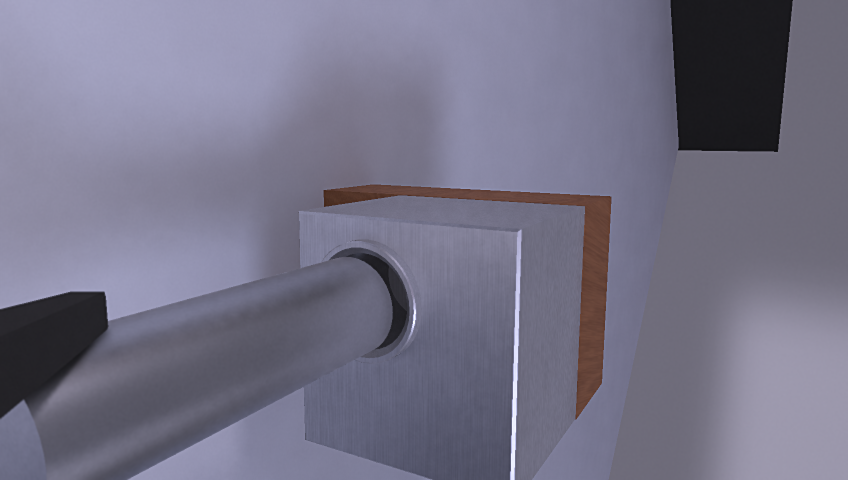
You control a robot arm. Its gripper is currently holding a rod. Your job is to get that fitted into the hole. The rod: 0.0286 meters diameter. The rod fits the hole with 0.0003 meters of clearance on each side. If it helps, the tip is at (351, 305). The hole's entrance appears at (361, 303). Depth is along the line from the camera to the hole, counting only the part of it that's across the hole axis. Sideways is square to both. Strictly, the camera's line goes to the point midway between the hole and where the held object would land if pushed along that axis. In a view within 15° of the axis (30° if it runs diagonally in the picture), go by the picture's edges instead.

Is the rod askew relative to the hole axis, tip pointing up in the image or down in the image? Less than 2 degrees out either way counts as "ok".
ok
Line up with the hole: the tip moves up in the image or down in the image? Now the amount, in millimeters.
0 mm
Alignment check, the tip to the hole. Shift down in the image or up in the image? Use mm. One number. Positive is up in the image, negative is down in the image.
0
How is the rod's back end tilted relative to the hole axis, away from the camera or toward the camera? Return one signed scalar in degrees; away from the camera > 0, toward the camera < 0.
0
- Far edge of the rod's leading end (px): (316, 319)
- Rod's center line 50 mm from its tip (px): (214, 359)
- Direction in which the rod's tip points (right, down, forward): [0.49, -0.13, 0.86]
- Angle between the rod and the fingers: 31 degrees
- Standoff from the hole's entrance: 4 mm
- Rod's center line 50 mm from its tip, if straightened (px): (214, 359)
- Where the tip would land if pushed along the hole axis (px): (358, 302)
